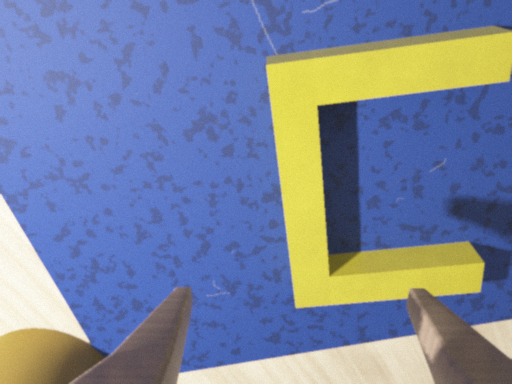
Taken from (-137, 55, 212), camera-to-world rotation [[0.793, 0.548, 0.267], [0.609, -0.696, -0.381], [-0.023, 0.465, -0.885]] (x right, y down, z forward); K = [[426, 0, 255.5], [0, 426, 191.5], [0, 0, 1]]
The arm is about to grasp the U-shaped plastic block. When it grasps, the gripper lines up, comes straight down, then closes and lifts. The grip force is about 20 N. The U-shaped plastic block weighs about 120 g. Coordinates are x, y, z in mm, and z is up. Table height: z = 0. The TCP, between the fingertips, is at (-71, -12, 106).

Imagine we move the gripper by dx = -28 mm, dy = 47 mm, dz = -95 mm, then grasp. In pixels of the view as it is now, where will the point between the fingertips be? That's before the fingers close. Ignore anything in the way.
(305, 64)

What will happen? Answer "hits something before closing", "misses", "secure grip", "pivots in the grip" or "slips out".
hits something before closing

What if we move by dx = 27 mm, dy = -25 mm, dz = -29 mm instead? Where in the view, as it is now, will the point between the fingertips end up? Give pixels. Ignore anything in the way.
(305, 315)

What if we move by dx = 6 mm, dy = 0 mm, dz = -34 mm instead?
(305, 245)

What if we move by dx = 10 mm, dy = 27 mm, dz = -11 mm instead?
(373, 237)
